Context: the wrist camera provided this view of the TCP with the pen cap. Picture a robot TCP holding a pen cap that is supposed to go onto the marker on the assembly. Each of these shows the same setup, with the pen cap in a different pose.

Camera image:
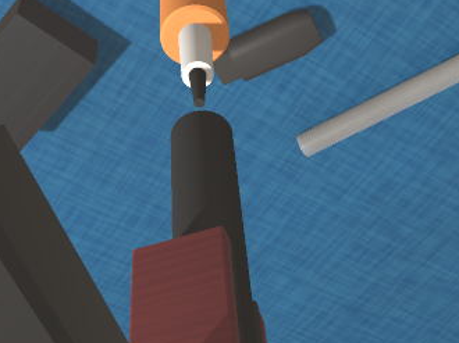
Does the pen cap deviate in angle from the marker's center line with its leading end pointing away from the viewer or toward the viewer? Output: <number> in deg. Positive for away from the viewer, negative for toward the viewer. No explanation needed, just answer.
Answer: 0
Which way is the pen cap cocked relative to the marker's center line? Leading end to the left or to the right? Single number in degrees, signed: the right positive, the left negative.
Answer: 0
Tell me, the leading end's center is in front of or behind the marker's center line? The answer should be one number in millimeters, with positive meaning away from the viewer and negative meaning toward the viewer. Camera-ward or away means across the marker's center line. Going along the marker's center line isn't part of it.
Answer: 0.0
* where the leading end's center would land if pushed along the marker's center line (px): (199, 103)

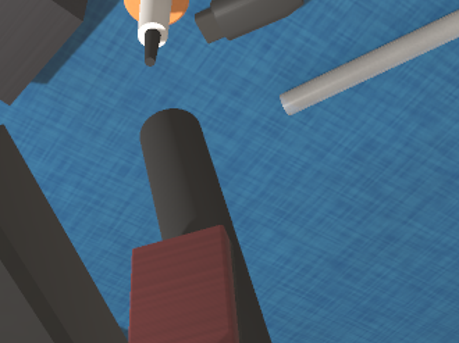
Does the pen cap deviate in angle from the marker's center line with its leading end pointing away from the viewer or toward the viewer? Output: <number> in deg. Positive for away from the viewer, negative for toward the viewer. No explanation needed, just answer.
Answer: 4
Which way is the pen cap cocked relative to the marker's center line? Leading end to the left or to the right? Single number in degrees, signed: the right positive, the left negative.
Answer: -11
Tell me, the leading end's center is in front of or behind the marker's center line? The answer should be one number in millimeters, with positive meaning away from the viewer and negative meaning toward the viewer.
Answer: -1.8
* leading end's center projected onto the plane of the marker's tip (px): (174, 56)

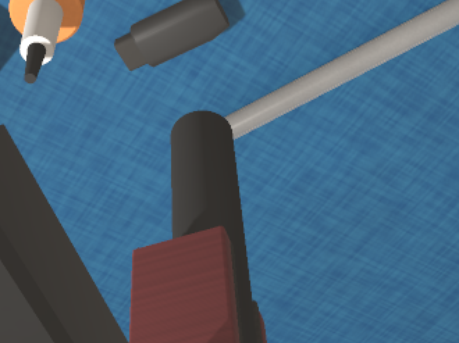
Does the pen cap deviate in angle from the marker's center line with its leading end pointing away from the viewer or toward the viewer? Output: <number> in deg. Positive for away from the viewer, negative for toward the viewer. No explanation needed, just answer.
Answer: 0
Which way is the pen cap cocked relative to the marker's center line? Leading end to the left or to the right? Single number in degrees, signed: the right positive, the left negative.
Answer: 0
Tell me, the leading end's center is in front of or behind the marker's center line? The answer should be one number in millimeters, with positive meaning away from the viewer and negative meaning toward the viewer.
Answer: 4.0
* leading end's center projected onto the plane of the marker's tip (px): (200, 112)
